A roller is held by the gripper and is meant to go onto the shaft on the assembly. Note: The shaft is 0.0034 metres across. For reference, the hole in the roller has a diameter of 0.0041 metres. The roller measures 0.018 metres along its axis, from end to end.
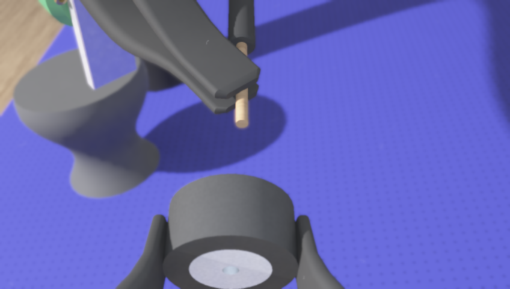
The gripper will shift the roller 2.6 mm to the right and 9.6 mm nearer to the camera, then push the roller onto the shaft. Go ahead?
Yes. It's already straight, so go ahead.

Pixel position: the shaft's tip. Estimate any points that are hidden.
(242, 123)

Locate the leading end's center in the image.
(232, 209)

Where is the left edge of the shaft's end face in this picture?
(235, 123)

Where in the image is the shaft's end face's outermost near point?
(242, 119)

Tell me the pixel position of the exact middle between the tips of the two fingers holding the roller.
(231, 239)

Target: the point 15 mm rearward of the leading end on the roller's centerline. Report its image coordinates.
(230, 261)

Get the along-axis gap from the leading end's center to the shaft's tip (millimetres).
21.4 mm

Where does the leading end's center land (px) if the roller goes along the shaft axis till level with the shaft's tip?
(232, 146)
